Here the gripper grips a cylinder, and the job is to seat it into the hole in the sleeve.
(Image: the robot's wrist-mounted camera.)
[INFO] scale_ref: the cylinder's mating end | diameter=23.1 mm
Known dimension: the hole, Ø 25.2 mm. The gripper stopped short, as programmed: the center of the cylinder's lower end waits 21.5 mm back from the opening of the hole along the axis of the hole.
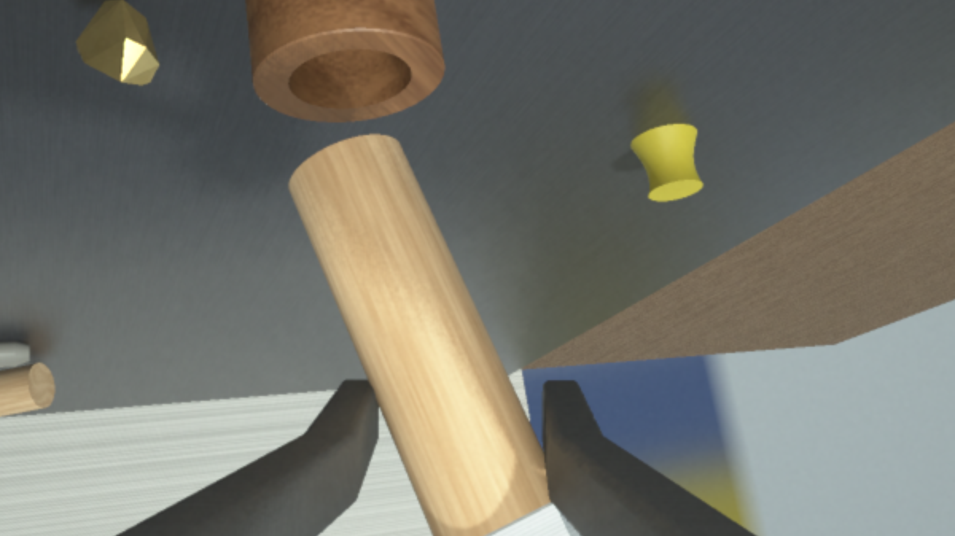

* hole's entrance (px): (350, 80)
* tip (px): (346, 169)
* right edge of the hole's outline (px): (411, 74)
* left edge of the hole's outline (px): (288, 86)
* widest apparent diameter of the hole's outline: 123 px
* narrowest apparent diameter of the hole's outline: 59 px
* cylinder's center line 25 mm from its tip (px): (395, 280)
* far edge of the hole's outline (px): (353, 108)
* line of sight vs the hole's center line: 62°
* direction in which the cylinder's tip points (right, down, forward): [-0.42, -0.85, 0.32]
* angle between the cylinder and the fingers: 63°
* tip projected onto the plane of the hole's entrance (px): (334, 71)
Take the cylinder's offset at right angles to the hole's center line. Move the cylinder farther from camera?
Yes
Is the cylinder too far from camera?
No
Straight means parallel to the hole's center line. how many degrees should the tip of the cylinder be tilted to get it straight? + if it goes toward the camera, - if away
+4°
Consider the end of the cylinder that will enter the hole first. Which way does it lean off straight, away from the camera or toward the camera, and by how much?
Away from the camera, 4°
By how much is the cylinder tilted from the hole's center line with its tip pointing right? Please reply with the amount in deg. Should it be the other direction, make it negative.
-15
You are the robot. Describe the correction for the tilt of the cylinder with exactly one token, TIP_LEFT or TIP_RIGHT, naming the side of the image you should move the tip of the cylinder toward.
TIP_RIGHT
